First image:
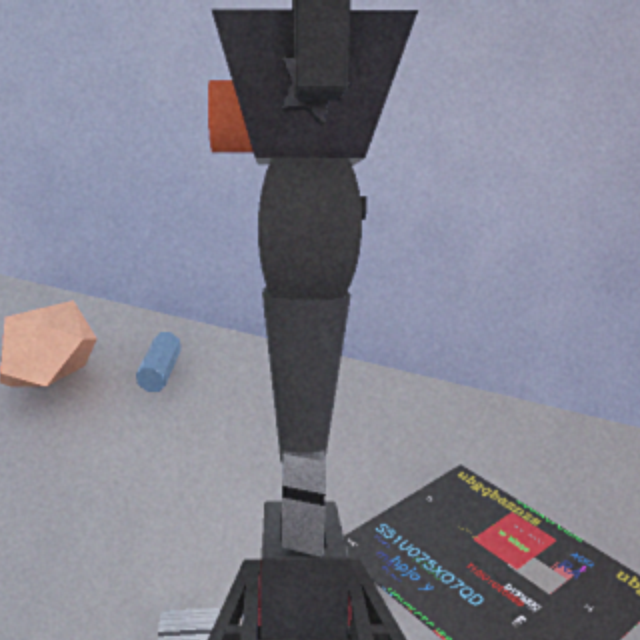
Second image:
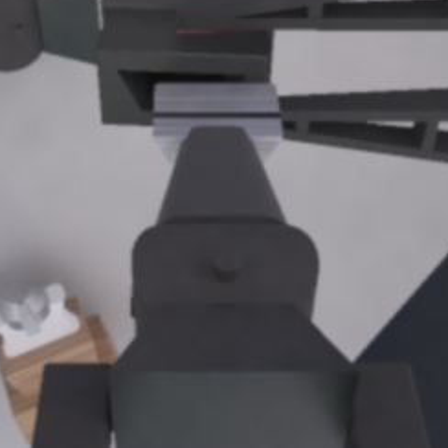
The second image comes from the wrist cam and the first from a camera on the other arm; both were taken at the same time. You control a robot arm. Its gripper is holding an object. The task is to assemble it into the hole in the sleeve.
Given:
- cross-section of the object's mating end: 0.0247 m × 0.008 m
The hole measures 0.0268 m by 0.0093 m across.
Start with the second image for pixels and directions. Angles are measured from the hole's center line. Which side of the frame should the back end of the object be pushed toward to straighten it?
Left
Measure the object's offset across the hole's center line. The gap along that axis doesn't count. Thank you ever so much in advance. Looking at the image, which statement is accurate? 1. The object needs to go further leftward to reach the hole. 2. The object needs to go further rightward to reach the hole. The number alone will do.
1
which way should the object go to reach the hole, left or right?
left
